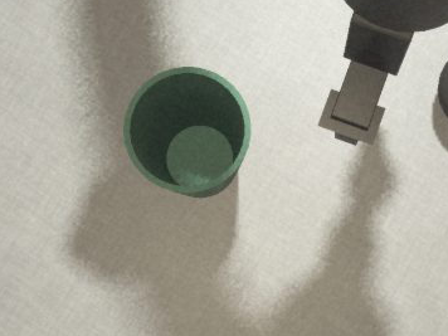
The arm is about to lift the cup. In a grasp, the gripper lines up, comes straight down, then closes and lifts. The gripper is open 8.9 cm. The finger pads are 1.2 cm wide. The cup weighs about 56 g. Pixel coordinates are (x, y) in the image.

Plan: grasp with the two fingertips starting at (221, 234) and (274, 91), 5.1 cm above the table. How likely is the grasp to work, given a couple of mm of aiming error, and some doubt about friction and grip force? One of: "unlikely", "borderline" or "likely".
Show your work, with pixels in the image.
Way in: clear.
The fingers overlap it by 3.9 cm from their tips.
They meet a corner or a slope.
That's too steep for friction to hold.
Answer: unlikely
